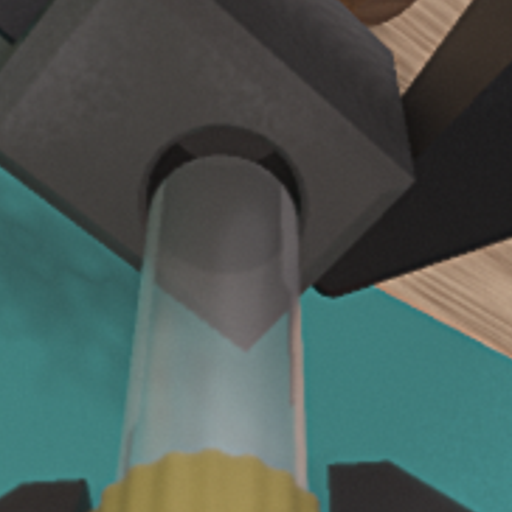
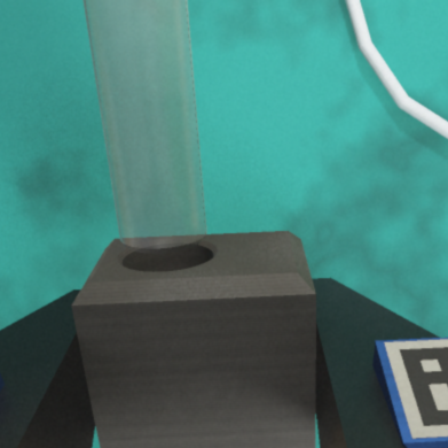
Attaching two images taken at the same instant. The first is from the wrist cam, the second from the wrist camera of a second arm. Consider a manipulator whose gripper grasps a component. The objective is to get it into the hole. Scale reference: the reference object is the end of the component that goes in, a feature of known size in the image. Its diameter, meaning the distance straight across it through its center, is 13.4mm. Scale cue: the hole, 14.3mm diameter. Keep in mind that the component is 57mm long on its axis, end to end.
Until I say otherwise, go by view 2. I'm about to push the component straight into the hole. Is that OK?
Yes. It's lined up and straight, so push it straight in.
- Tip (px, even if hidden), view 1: (223, 221)
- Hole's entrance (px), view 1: (223, 207)
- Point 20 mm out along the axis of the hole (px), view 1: (218, 313)
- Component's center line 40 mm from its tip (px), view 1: (213, 471)
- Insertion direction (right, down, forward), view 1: [-0.05, -0.66, 0.75]
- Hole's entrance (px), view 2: (167, 253)
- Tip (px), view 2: (164, 240)
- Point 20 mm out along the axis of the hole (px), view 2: (152, 119)
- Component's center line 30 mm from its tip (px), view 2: (138, 23)
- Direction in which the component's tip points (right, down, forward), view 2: [0.03, 0.89, 0.46]
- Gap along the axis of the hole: 2 mm
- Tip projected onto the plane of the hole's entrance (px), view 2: (166, 253)
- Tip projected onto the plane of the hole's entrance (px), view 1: (224, 211)
